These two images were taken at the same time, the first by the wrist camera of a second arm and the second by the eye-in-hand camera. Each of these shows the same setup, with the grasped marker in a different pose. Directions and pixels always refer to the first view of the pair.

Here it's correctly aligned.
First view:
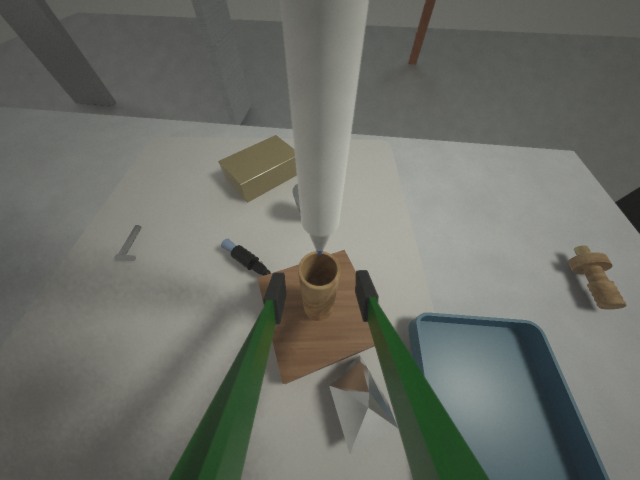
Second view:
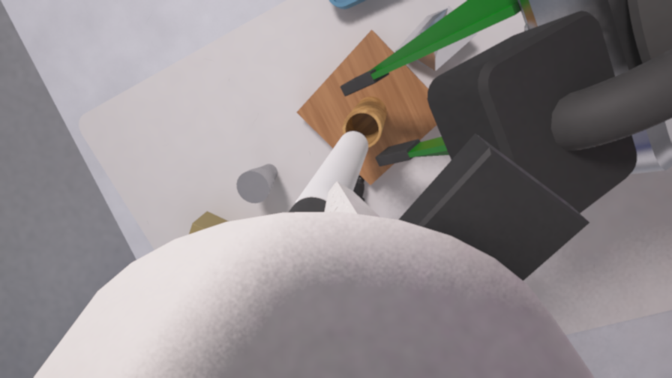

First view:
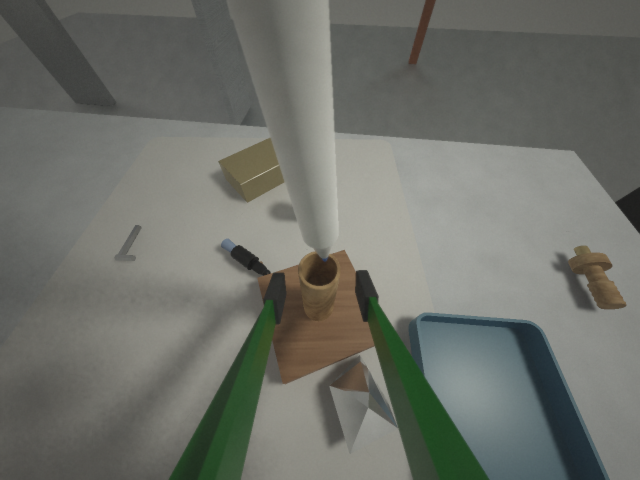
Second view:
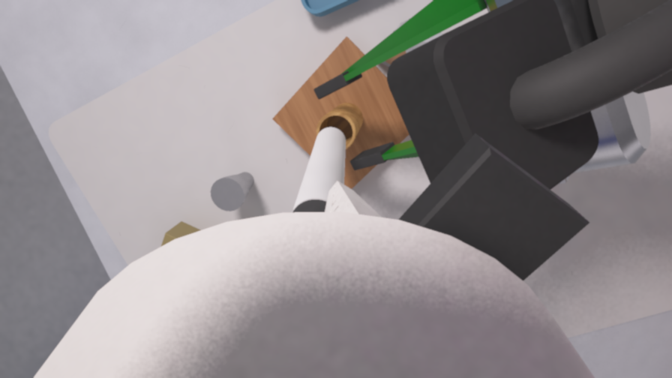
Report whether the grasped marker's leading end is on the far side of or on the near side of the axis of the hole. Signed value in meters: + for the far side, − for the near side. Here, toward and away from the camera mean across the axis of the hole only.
-0.0013

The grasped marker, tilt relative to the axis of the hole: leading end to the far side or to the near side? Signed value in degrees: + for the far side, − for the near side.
3

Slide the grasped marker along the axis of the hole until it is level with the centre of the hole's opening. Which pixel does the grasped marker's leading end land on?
[324, 271]

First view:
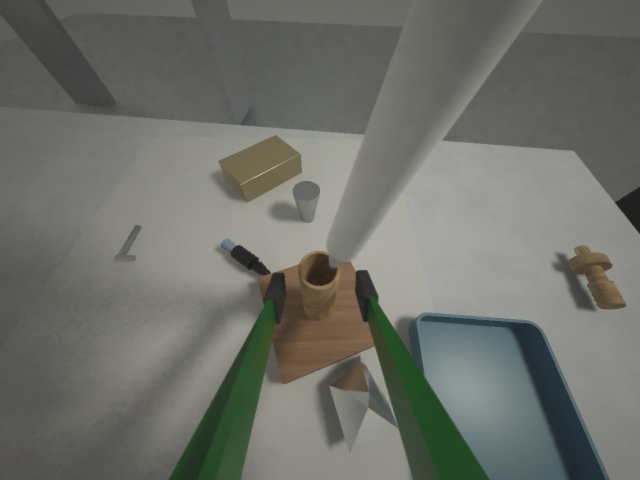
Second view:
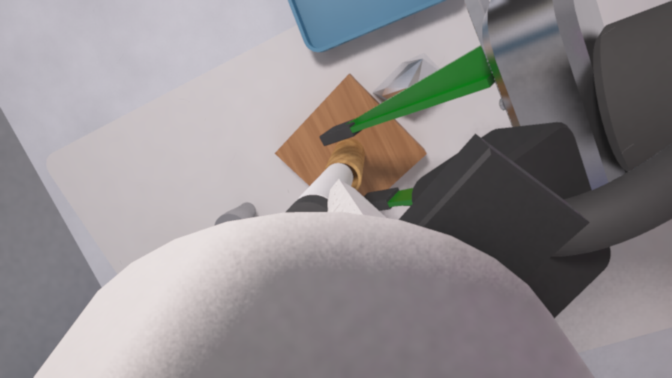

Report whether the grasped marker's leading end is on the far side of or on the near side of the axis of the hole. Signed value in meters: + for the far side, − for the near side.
-0.0033

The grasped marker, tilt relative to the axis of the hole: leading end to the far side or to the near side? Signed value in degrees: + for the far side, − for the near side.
4

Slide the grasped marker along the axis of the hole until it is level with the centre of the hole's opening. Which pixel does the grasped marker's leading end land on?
[330, 275]

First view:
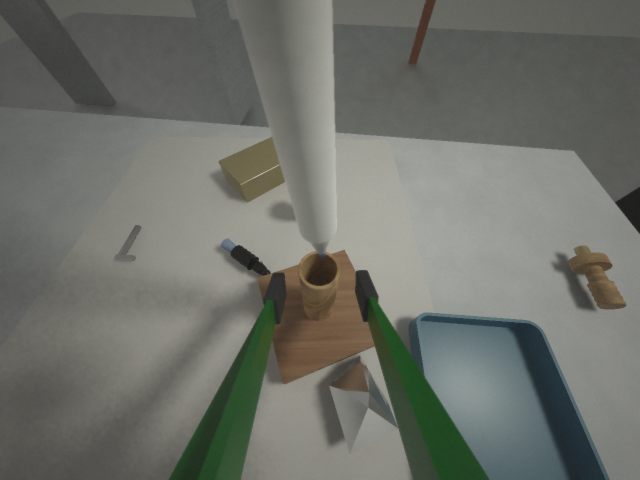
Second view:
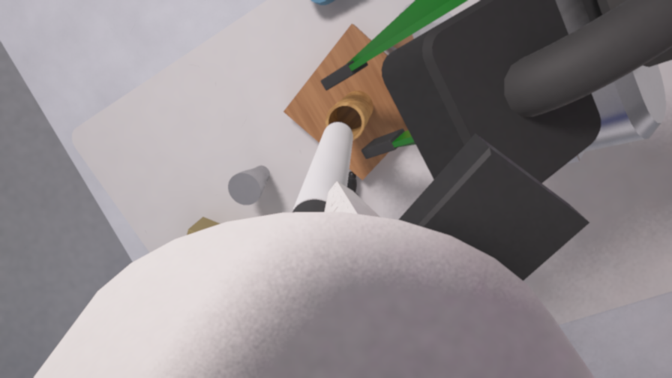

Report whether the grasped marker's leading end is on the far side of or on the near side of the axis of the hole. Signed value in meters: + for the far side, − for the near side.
-0.0008

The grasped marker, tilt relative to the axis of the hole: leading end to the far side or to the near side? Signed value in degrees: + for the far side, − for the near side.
3

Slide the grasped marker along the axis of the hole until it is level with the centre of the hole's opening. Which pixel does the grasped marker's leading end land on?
[321, 270]

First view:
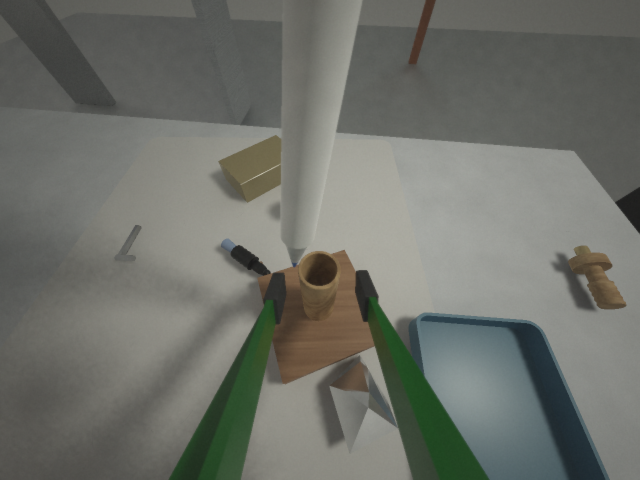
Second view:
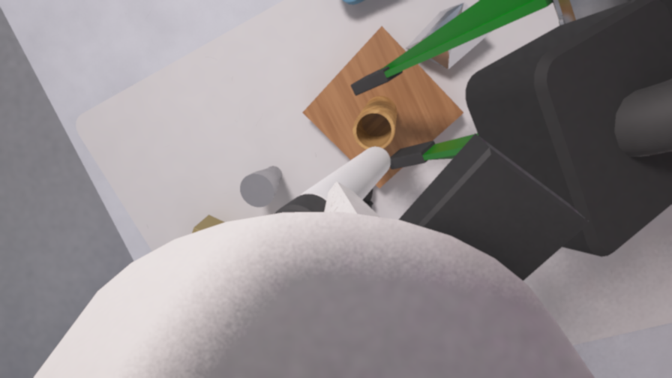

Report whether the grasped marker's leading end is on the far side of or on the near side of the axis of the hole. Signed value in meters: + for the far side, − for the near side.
0.0000

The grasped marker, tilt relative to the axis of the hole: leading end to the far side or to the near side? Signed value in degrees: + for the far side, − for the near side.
-4

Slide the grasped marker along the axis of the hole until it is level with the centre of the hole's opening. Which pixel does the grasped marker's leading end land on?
[295, 271]
